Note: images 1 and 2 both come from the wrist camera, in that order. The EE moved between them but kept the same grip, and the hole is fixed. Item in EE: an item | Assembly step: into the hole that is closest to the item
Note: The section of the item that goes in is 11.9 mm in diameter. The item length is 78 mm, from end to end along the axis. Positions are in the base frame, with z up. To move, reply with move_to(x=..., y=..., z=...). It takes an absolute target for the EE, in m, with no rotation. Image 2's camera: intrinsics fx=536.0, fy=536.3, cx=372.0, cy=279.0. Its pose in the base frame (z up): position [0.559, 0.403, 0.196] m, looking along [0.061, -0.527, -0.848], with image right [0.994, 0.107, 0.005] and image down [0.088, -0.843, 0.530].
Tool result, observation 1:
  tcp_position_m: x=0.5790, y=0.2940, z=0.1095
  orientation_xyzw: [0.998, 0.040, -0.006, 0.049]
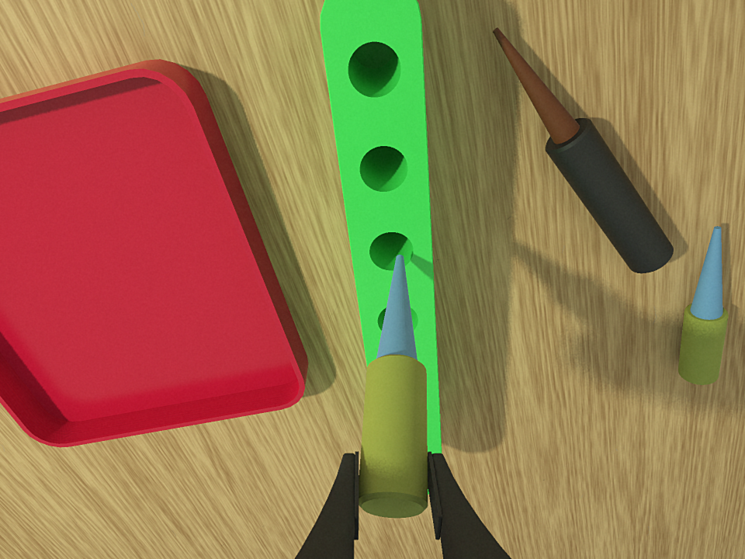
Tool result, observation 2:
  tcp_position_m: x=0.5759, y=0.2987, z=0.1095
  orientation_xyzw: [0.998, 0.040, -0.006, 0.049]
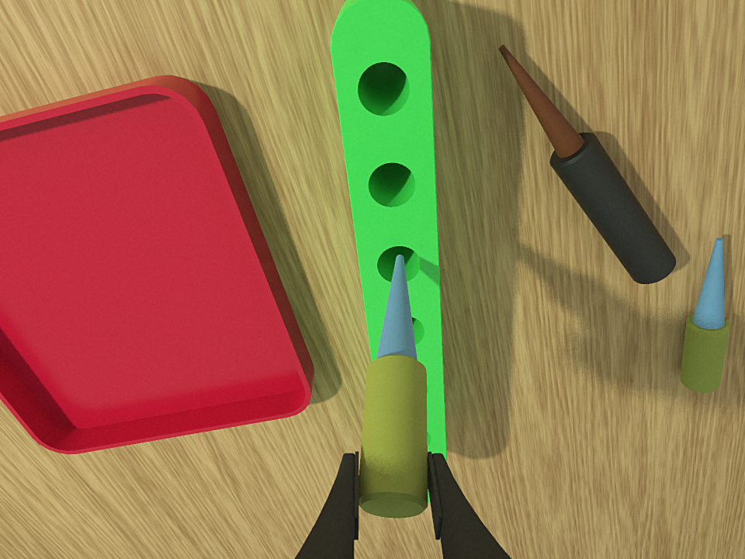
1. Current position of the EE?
x=0.5759, y=0.2987, z=0.1095
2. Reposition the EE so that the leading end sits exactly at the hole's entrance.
move_to(x=0.5763, y=0.2938, z=0.1061)
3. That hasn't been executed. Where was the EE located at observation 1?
x=0.5790, y=0.2940, z=0.1095
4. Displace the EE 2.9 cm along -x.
move_to(x=0.5469, y=0.2987, z=0.1095)
